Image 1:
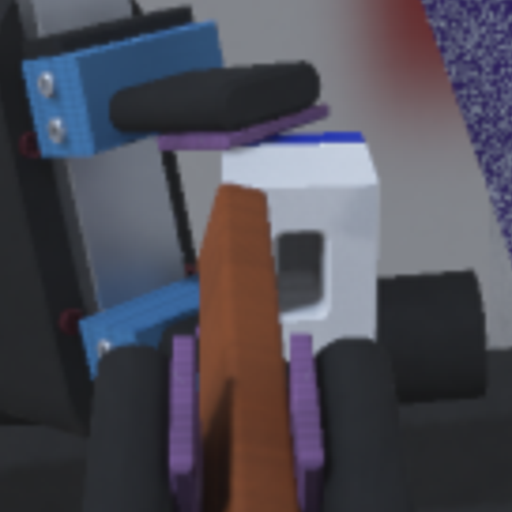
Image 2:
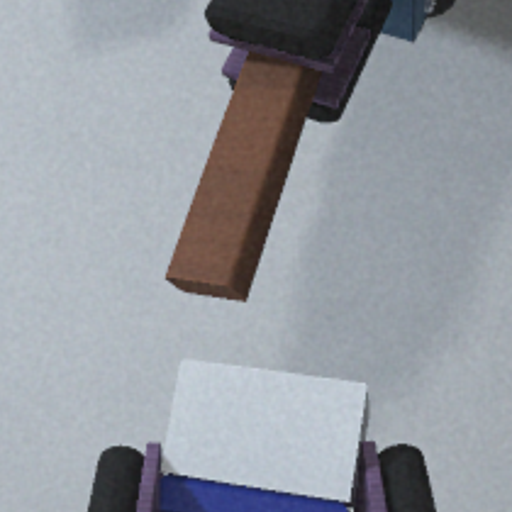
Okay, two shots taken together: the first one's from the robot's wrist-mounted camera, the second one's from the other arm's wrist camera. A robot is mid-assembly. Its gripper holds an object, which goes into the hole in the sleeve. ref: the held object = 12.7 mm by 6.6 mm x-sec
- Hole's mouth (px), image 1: x=301, y=276
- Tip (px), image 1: x=232, y=227
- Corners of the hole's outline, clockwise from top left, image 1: x=276, y=235, x=325, y=233, x=325, y=315, x=277, y=317
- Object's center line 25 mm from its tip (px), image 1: x=238, y=336
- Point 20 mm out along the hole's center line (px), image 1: x=310, y=341
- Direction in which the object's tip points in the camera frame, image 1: [-0.03, -0.51, 0.86]
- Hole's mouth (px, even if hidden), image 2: x=282, y=384
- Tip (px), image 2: x=205, y=289
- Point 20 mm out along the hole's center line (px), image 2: x=301, y=267
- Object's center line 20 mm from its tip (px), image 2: x=244, y=176
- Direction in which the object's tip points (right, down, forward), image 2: [-0.29, 0.94, -0.16]
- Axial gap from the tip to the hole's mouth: 11.5 mm
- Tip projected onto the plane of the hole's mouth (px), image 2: x=191, y=360
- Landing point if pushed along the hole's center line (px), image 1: x=231, y=195
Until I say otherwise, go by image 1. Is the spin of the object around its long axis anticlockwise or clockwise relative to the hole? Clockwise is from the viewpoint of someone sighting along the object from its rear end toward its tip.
Clockwise
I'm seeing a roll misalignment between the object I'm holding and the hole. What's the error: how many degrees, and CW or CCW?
16° CW
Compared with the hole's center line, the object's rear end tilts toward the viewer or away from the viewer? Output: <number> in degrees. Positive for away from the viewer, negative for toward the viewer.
7
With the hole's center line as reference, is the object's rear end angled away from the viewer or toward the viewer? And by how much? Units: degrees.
7° away
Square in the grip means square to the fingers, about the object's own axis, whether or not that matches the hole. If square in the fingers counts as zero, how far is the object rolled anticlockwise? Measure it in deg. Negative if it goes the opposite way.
-16
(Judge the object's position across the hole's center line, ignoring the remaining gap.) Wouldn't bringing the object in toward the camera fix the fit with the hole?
No
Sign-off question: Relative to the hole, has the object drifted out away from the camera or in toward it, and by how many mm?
In toward the camera, 13.4 mm
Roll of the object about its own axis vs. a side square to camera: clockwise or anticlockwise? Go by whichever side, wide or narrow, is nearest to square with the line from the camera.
Clockwise
